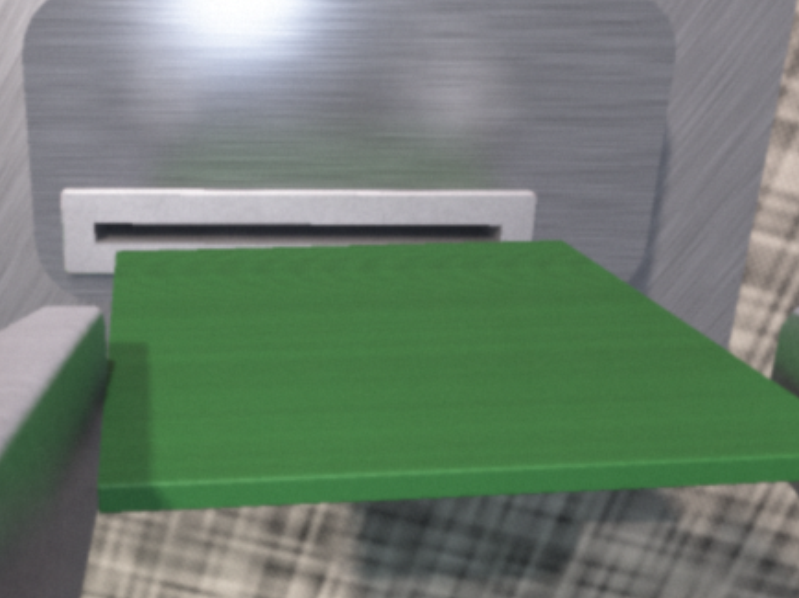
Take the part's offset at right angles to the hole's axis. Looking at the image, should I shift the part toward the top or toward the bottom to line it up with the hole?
Shift it toward the bottom of the image.
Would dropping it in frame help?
Yes
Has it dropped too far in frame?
No
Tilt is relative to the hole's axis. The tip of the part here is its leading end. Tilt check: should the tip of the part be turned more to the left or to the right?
right
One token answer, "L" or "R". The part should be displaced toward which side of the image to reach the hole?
L
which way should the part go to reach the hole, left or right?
left
